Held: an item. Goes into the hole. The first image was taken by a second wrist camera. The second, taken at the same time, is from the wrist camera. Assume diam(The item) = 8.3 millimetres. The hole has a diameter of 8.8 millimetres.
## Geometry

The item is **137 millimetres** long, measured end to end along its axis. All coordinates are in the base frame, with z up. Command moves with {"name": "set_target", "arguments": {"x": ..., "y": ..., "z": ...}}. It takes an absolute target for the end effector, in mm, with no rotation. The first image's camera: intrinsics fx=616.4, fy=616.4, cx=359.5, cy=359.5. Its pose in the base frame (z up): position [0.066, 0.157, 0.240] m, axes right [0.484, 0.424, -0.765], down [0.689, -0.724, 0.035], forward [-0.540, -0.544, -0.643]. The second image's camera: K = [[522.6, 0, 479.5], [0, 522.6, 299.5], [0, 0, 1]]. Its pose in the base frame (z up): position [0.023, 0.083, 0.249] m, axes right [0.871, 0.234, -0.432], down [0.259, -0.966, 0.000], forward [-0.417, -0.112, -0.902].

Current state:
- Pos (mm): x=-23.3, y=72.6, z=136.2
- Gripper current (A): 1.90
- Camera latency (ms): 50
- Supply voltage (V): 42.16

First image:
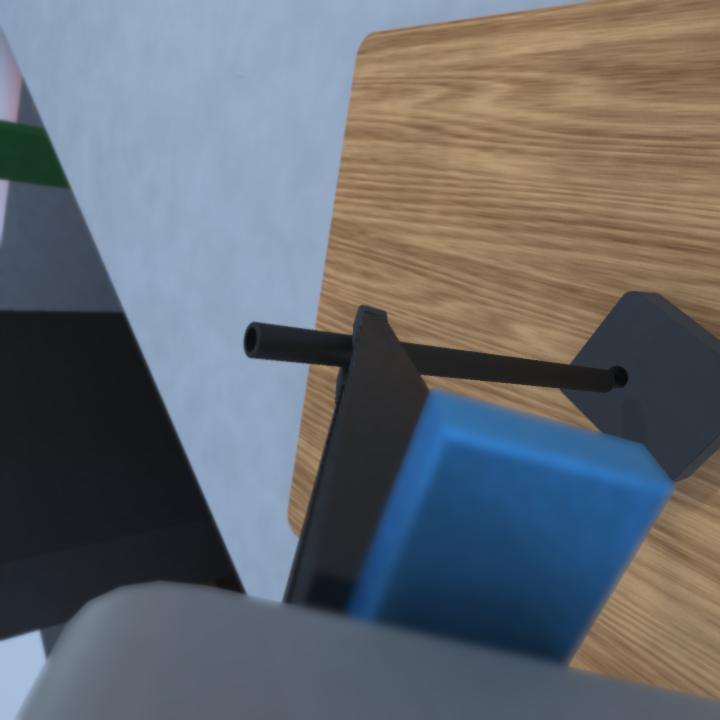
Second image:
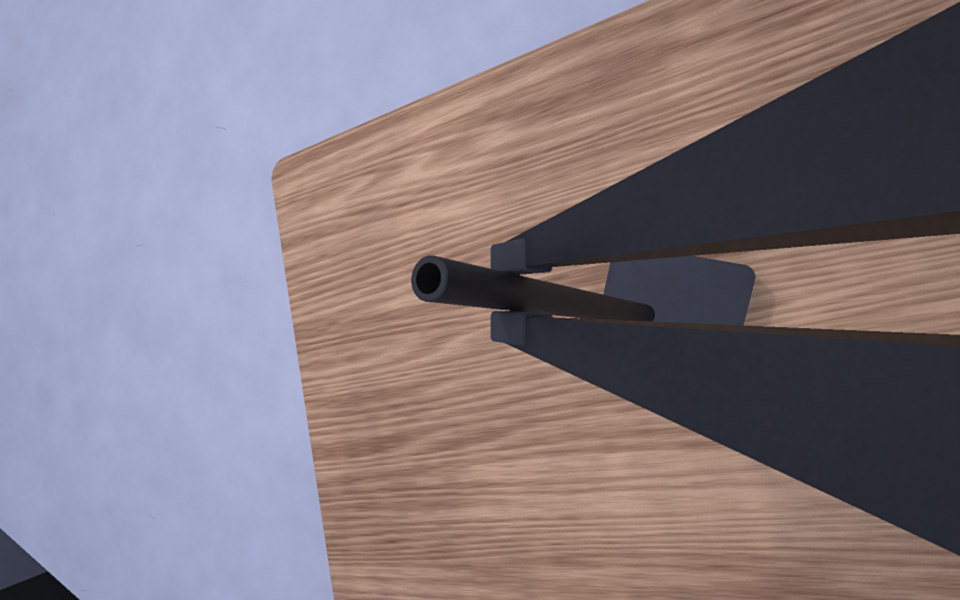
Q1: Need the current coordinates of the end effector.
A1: x=-23.3, y=72.6, z=136.2
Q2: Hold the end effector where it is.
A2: {"name": "set_target", "arguments": {"x": -23.3, "y": 72.6, "z": 136.2}}
